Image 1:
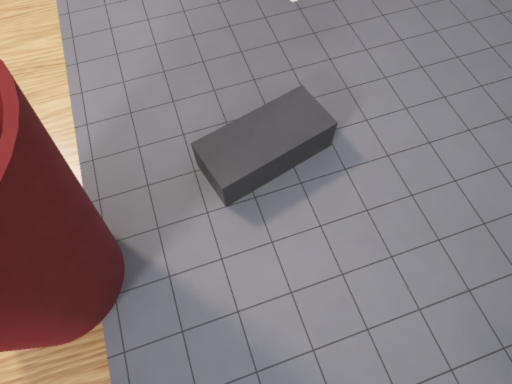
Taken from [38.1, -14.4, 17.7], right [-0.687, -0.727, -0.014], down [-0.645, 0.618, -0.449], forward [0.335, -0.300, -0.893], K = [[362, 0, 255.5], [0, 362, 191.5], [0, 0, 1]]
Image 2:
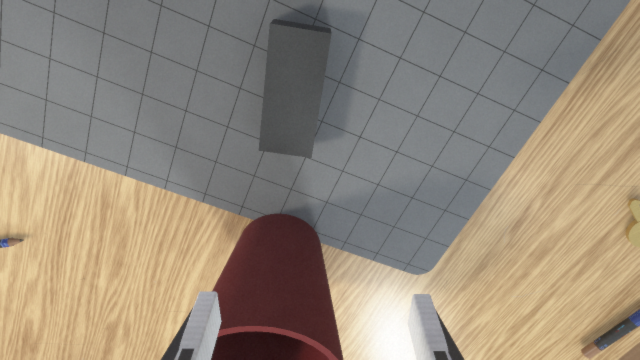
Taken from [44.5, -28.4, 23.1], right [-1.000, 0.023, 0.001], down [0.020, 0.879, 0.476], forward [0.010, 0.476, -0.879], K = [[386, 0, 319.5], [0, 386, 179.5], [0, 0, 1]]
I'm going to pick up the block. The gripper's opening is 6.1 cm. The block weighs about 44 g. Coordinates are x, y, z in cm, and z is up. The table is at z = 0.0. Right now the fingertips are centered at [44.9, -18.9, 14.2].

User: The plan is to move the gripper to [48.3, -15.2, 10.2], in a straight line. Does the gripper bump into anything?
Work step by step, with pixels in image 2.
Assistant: Path of the gripper's tip: [314, 307] to [242, 300]
Height above the table: 14.2 cm to 10.2 cm
Nothing is in the way.
Answer: No.
